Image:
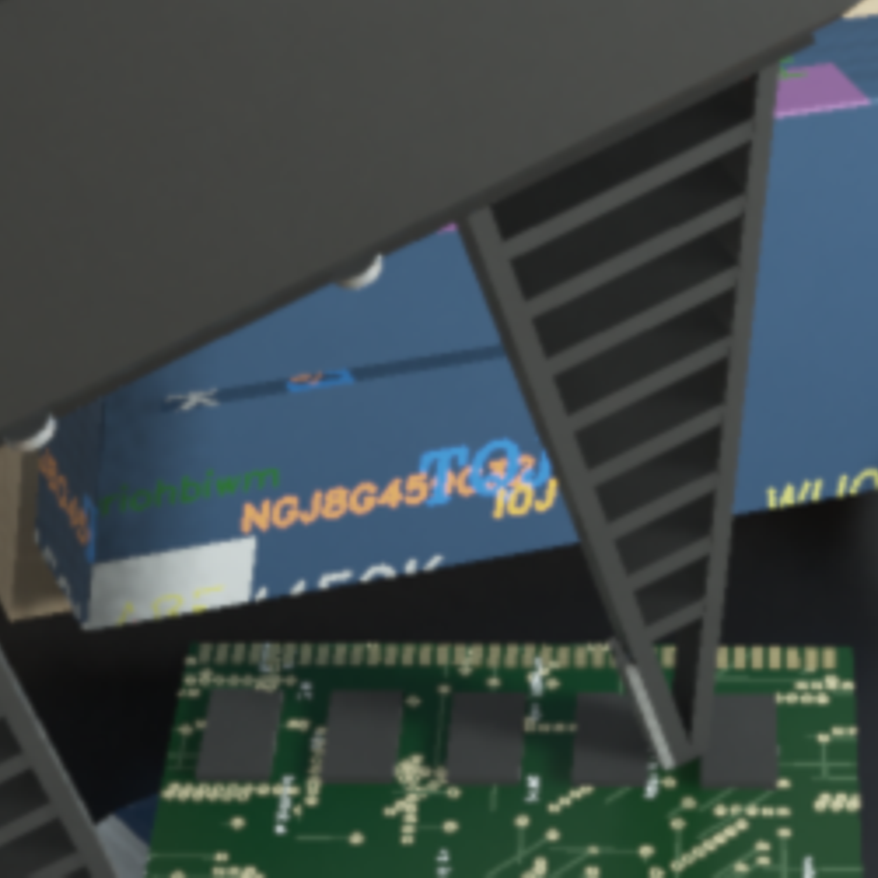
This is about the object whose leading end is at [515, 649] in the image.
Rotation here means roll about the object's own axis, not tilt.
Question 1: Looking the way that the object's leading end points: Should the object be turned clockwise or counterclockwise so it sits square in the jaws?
Counterclockwise
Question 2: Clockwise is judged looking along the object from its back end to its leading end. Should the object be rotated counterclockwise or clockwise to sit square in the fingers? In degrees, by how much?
Counterclockwise, 16°
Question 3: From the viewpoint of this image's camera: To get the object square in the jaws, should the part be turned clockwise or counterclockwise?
Counterclockwise
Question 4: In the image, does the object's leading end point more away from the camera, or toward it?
Away
